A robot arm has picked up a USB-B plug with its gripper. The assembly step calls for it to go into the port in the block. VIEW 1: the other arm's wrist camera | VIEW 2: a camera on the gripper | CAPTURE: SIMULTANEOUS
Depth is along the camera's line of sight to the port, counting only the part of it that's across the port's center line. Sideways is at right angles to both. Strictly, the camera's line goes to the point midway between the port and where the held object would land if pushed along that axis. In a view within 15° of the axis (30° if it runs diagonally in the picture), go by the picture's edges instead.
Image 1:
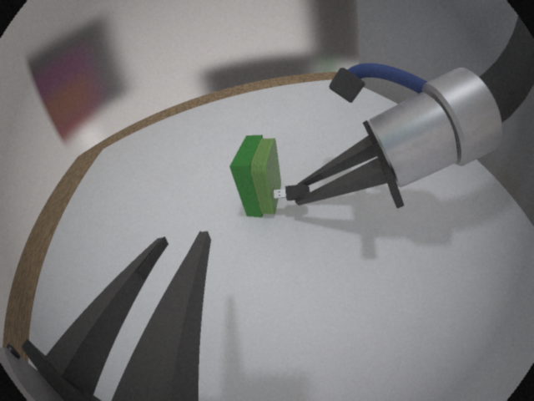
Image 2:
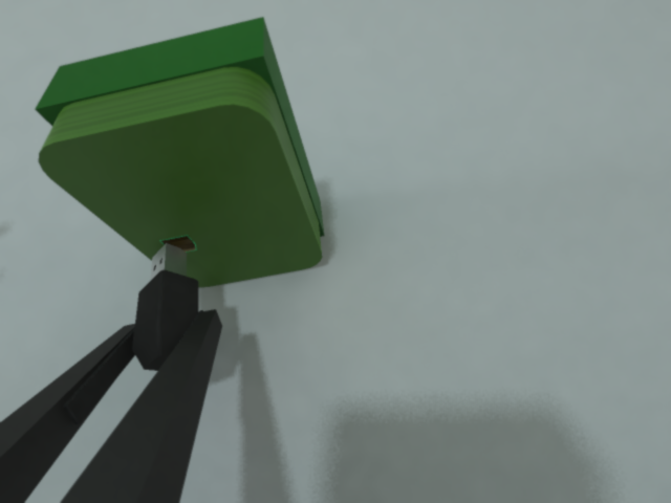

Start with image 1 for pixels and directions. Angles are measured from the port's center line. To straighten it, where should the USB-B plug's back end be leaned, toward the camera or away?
It should be leaned toward the camera.

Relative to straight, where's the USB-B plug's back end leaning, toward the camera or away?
It's leaning away from the camera.

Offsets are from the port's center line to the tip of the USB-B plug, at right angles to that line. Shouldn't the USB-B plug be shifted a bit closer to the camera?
No

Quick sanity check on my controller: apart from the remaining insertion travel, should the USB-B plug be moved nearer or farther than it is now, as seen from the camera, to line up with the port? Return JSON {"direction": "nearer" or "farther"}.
{"direction": "farther"}

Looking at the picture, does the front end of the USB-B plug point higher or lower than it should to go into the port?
lower

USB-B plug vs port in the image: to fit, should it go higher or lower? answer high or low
high

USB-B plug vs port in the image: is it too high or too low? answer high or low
low

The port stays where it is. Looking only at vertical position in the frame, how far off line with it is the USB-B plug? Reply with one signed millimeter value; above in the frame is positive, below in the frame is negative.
-4.2 mm
